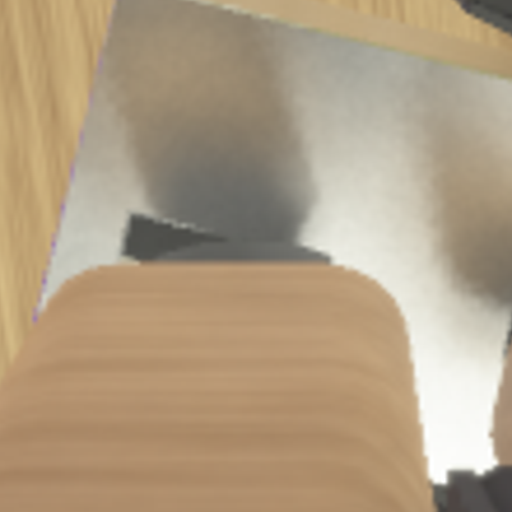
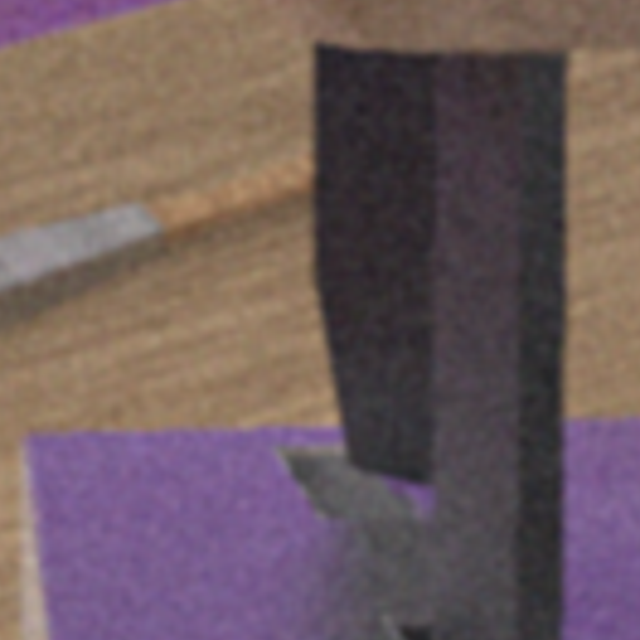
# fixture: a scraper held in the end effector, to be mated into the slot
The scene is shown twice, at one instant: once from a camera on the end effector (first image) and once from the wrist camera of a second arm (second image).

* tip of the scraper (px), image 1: (248, 246)
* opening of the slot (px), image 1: (221, 260)
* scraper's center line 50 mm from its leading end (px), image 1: (222, 379)
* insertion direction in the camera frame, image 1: [0.03, 0.00, 1.00]
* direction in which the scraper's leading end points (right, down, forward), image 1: [0.08, 0.02, 1.00]
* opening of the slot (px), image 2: (345, 478)
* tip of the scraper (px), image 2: (392, 476)
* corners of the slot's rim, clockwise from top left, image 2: (280, 447), (360, 445), (418, 514), (327, 517)
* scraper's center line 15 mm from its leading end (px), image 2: (389, 120)
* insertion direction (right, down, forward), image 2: [-0.01, 1.00, 0.04]
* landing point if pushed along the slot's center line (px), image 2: (391, 485)
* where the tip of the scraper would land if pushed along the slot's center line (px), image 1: (248, 246)
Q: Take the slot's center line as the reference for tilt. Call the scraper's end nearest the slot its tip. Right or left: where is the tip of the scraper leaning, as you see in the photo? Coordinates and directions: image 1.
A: right
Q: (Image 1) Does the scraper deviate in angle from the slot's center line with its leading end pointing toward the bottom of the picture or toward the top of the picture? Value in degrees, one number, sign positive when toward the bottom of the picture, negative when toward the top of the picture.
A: 1
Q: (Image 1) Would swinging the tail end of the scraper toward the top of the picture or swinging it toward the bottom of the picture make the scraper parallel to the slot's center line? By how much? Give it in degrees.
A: down, 1 degree
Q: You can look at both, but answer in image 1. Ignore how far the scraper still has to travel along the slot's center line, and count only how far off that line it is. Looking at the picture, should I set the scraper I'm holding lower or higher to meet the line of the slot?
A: lower
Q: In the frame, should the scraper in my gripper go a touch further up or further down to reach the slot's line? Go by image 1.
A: down
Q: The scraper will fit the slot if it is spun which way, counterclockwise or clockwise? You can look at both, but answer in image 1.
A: clockwise
